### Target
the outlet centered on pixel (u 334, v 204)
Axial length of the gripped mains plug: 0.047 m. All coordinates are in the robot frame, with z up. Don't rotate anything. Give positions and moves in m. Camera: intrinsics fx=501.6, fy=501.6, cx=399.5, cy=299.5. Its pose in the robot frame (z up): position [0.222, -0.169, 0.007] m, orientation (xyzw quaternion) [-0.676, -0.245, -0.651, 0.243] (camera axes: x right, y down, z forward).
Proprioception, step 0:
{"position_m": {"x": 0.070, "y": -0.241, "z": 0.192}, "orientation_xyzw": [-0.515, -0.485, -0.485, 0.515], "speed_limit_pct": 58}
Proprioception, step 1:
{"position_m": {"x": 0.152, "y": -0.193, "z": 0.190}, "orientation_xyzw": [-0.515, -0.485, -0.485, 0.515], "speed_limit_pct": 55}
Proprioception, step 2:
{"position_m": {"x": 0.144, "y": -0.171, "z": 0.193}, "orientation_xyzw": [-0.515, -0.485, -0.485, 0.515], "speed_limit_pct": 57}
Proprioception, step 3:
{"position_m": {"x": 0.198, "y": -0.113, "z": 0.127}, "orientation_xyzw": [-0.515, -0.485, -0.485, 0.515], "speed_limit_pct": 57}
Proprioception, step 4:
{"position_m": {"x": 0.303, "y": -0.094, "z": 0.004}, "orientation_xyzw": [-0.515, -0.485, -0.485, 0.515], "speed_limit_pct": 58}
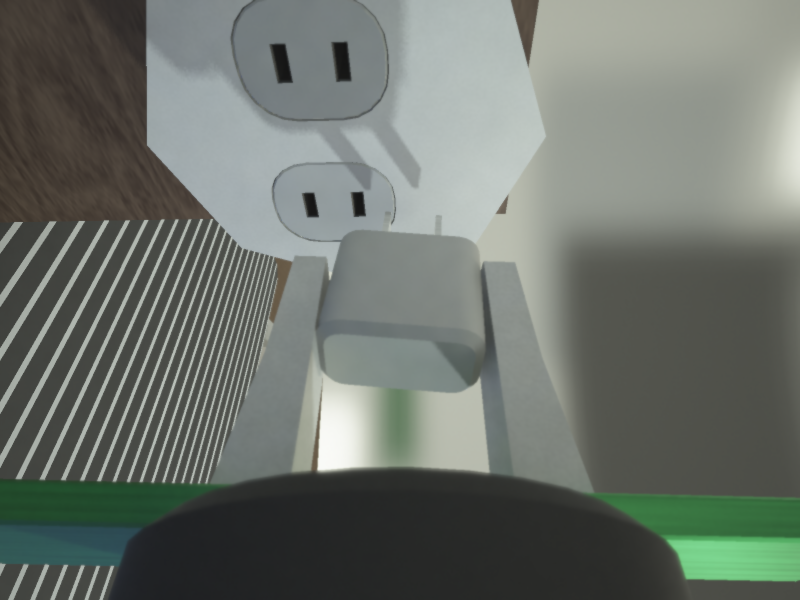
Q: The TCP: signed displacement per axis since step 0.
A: {"x": 0.233, "y": 0.147, "z": -0.188}
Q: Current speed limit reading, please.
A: 58%
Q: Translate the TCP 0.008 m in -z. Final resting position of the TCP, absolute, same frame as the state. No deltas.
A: {"x": 0.303, "y": -0.094, "z": -0.004}
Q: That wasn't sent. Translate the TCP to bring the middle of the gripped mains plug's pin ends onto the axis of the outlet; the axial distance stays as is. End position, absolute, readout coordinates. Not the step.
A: {"x": 0.302, "y": -0.094, "z": -0.017}
